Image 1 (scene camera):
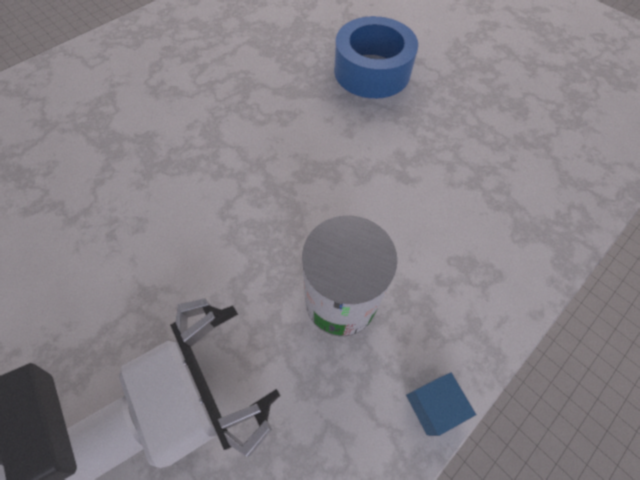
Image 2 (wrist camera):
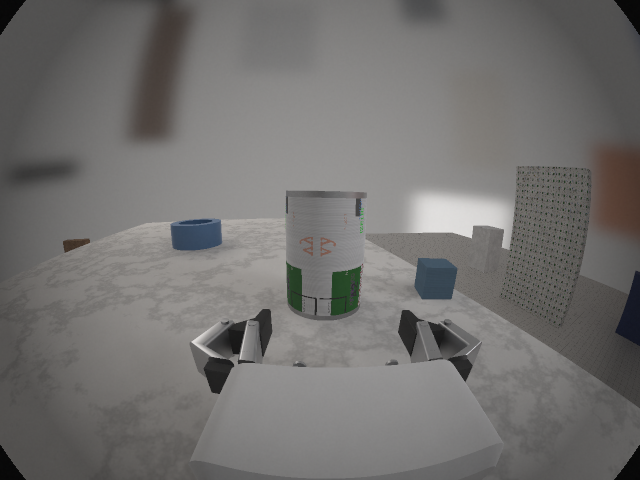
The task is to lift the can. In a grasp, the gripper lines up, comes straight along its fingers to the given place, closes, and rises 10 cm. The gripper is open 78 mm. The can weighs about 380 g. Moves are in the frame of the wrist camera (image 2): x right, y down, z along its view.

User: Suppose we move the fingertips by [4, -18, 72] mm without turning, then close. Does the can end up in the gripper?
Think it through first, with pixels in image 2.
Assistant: Open fingertips: [291, 274] and [379, 275]
Their height above the table: 38 mm
Way in: a finger hits the can at [291, 266].
Answer: No
